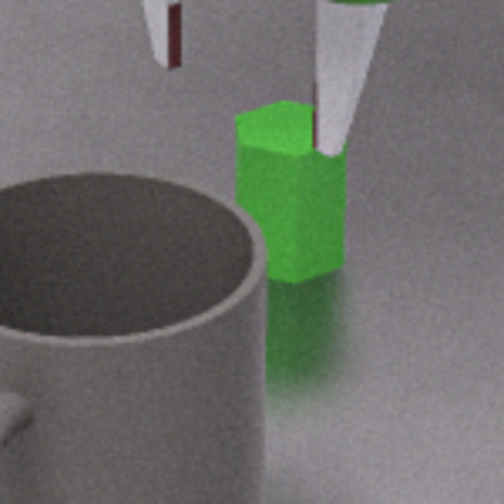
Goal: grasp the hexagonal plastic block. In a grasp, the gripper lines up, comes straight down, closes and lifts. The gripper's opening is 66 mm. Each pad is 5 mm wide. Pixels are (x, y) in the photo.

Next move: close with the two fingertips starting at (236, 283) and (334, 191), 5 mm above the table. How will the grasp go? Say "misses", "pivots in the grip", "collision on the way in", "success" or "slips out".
success
